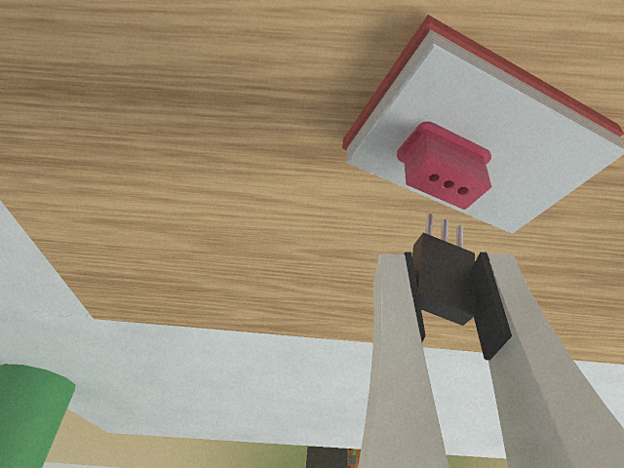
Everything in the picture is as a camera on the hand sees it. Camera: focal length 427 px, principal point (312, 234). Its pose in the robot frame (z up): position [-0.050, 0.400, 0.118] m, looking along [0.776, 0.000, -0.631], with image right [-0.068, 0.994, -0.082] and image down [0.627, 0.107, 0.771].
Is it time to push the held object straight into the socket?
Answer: Not yet. Swing the held object's tail end 7 degrees to the right and 7 degrees away from the viewer, pivoting on its tip. Twist it 9 degrees clockwise, as seen from its tail end. Shift the held object 2.6 mm to the right and 14.4 mm toward the viewer. Then guide it straight in.
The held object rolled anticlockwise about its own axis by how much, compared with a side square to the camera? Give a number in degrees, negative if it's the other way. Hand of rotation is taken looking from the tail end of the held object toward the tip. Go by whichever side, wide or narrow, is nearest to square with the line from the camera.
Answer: -27
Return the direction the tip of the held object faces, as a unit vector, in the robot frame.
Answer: [0.06, 0.16, -0.98]
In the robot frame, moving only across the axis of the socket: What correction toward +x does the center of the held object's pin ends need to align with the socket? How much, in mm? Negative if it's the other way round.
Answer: -14.2
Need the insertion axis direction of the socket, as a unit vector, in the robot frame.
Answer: [0.00, 0.00, -1.00]
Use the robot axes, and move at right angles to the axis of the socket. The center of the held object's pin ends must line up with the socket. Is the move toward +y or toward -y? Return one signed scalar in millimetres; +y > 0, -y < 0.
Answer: -3.3
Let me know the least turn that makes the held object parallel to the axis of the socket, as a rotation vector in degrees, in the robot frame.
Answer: [-9, 4, 0]
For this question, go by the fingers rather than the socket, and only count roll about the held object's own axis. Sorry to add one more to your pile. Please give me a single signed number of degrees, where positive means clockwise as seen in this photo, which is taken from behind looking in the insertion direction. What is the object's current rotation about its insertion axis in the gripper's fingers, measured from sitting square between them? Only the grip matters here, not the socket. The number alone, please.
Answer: 17
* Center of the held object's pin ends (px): (444, 221)
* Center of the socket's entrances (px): (448, 185)
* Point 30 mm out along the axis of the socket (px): (463, 271)
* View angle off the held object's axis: 43 degrees
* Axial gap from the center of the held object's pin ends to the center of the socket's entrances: 1.2 mm
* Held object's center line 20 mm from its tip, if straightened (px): (453, 275)
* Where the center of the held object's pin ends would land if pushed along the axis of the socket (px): (444, 218)
